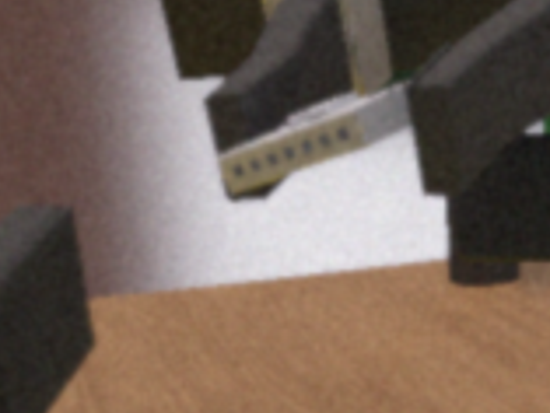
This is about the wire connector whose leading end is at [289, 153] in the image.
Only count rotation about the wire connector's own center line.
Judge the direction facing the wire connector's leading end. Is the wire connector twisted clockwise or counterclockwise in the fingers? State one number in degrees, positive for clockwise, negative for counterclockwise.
-17

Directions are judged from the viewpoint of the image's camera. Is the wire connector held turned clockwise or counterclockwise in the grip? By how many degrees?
17° counterclockwise

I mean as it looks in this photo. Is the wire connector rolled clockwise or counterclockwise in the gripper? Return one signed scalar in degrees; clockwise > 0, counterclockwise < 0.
-17
